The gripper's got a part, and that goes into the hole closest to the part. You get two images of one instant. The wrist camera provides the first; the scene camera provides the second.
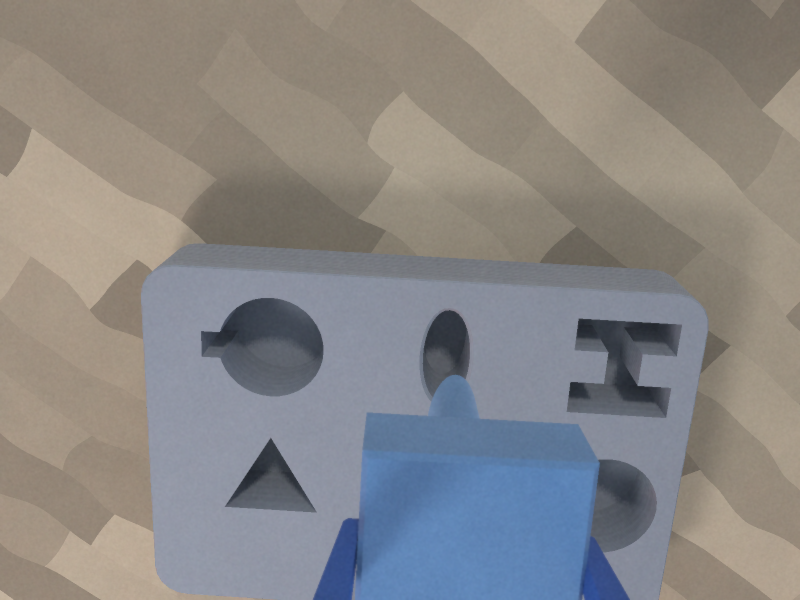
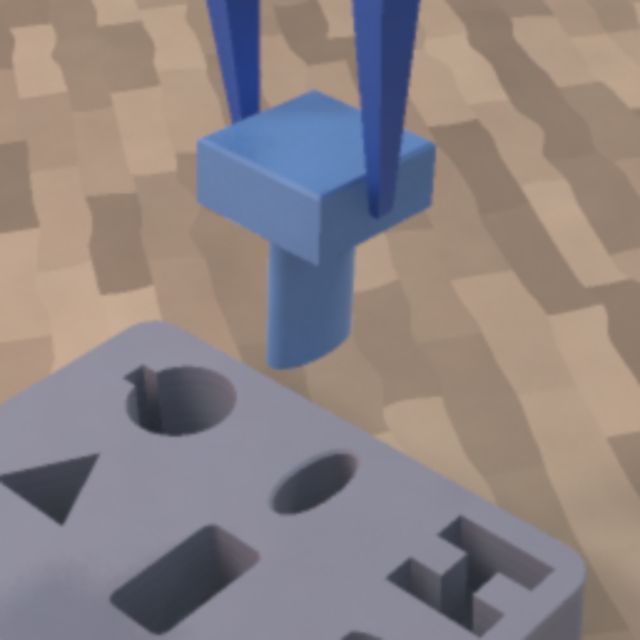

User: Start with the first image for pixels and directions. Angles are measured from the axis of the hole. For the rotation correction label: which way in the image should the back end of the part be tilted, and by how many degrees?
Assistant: Left, 2°
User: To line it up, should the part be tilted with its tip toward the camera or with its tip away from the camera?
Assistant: Tilt it 4° with its tip toward the camera.
